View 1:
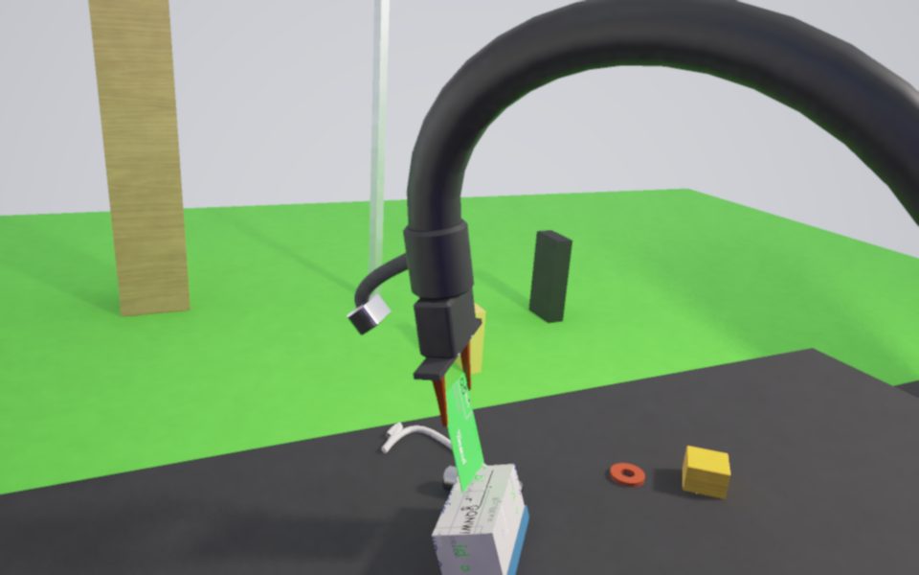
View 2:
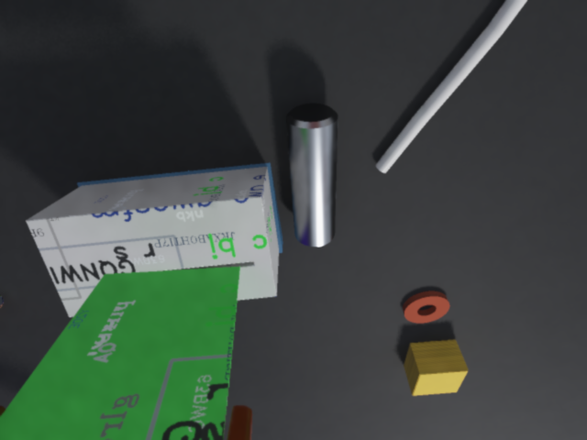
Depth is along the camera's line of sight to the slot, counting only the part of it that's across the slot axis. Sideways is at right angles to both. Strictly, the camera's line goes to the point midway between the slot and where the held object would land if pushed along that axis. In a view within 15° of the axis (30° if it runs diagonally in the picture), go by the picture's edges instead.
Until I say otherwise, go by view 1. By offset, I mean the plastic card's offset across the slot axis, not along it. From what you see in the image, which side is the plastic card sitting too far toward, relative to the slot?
The left
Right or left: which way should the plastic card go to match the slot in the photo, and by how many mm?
Right, 8.6 mm
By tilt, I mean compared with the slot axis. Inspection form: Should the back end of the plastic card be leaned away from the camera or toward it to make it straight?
The back end should be leaned 4° toward the camera.
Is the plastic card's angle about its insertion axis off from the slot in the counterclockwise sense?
No.
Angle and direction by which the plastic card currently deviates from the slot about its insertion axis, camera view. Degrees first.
6° clockwise
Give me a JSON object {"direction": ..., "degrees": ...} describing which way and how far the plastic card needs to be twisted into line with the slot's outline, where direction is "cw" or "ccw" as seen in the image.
{"direction": "ccw", "degrees": 6}
